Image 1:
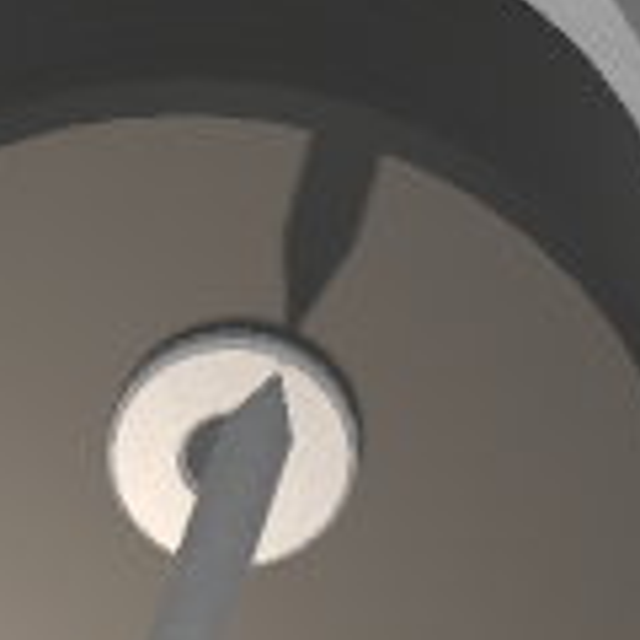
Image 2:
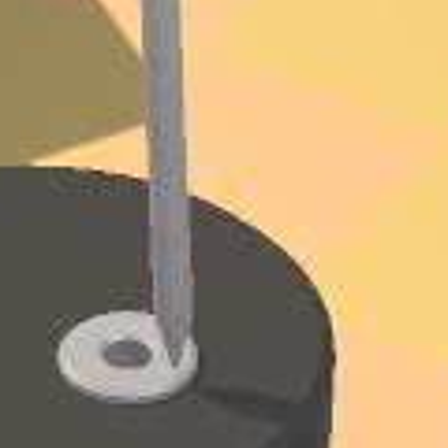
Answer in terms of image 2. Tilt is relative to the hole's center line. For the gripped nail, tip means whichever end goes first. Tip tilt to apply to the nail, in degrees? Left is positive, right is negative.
+3.8°
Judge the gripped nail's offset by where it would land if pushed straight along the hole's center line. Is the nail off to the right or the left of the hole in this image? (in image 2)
The right
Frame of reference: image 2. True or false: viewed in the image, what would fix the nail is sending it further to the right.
False
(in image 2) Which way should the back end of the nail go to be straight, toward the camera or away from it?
Toward the camera, by 8.1°.
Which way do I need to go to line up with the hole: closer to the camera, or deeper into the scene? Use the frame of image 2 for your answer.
Deeper into the scene.
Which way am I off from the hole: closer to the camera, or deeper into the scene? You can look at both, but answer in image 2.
Closer to the camera.
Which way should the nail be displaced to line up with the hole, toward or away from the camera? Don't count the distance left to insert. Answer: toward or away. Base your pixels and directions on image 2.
away
